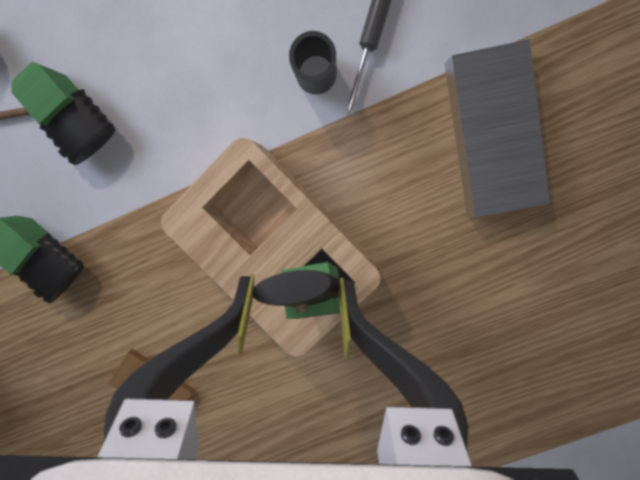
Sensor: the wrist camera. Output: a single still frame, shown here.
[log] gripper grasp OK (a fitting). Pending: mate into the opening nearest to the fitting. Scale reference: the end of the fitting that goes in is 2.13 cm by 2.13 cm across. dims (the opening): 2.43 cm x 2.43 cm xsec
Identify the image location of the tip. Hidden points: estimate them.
(321, 293)

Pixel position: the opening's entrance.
(321, 281)

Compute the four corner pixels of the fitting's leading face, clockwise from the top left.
(304, 280), (334, 275), (338, 307), (308, 311)

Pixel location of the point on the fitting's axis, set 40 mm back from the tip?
(298, 288)

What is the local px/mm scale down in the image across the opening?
1.9

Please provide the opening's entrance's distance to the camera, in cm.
21.1 cm

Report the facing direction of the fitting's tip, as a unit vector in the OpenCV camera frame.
[0.24, 0.18, 0.95]

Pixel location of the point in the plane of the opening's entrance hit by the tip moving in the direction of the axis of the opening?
(322, 289)

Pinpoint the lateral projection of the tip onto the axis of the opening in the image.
(320, 285)

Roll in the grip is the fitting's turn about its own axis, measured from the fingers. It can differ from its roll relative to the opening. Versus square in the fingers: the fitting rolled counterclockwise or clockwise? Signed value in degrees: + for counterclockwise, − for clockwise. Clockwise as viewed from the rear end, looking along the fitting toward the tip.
10

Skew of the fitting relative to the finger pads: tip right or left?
Right

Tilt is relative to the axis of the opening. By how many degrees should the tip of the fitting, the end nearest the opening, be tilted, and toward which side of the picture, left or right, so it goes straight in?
11° to the left

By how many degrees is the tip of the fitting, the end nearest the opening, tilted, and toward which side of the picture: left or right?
11° to the right

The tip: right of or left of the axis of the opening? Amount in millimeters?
Right, 0.3 mm

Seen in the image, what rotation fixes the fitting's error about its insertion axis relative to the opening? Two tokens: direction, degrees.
anticlockwise 34

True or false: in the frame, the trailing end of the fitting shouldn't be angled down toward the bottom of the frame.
False

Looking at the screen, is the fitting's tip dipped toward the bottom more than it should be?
Yes

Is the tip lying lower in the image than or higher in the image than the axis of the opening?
Lower
